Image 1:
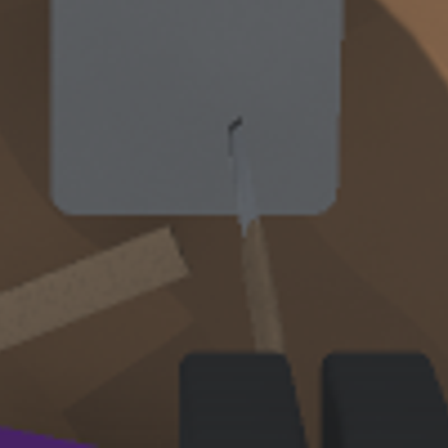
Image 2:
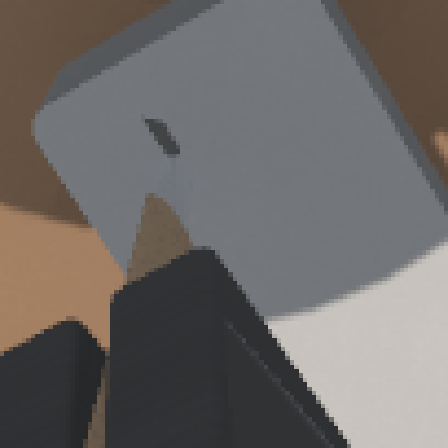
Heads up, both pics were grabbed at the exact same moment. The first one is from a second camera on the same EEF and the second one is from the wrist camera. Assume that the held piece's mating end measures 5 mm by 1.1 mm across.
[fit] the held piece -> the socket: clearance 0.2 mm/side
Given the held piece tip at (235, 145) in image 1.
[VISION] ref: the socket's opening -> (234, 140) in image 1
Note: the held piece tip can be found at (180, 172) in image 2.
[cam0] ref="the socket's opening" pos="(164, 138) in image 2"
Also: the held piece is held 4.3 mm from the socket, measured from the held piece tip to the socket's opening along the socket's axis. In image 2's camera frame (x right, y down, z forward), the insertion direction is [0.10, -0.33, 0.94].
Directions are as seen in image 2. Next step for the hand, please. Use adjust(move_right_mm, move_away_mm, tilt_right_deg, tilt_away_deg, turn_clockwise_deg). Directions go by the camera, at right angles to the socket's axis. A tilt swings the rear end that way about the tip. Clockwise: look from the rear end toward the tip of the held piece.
adjust(-2.1, -1.6, 0, 0, 0)
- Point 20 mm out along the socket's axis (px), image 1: (259, 286)
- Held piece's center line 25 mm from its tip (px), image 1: (269, 342)
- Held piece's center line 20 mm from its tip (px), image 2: (165, 249)
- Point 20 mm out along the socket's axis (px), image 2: (148, 208)
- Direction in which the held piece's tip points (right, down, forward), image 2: [0.10, -0.33, 0.94]
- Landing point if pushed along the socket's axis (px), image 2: (182, 158)
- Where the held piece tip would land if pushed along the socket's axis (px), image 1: (230, 118)
